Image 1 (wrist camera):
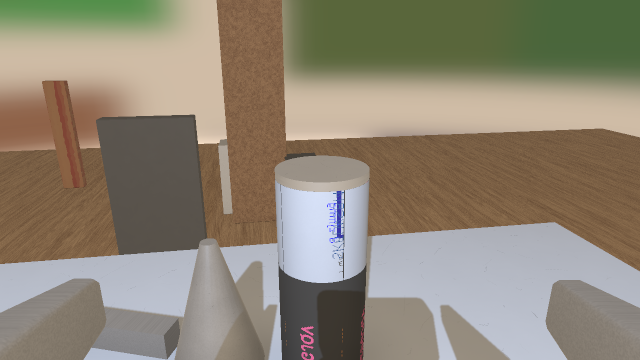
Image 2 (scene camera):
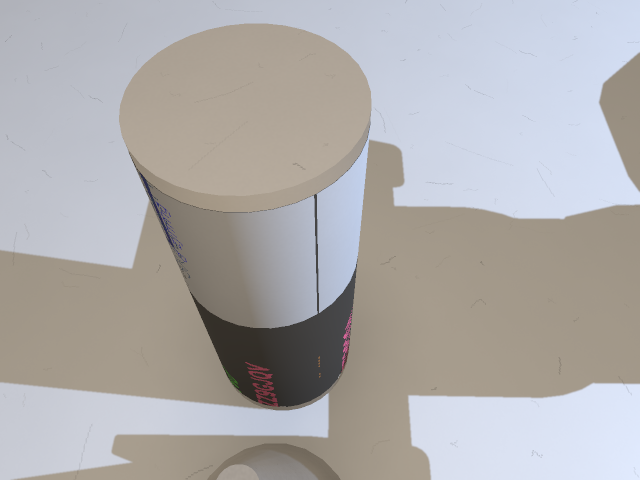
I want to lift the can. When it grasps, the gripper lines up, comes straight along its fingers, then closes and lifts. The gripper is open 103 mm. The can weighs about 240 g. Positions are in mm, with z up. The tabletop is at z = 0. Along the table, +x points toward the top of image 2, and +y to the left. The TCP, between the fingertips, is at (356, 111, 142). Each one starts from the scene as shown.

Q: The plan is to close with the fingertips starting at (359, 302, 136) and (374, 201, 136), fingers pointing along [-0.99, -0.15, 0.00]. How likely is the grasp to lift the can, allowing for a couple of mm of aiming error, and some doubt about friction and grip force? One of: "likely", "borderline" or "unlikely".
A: borderline

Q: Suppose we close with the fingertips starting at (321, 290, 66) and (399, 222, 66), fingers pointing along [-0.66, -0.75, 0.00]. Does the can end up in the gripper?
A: Yes

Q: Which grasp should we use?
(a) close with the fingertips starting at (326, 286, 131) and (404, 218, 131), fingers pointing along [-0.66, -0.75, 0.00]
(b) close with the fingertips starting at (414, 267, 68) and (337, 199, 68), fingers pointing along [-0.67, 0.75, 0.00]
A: (a)

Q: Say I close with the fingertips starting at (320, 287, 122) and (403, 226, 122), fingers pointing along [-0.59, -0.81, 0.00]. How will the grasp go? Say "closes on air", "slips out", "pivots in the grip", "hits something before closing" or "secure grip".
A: secure grip

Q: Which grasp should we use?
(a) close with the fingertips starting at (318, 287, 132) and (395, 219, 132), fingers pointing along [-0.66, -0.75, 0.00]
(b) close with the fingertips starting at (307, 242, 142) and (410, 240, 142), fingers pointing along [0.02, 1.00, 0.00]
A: (a)

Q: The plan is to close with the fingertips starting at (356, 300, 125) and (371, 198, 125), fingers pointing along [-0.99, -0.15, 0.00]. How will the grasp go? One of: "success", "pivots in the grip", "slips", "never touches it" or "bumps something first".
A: success

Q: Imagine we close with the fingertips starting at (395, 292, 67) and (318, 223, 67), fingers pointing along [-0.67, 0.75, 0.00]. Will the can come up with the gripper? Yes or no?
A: Yes
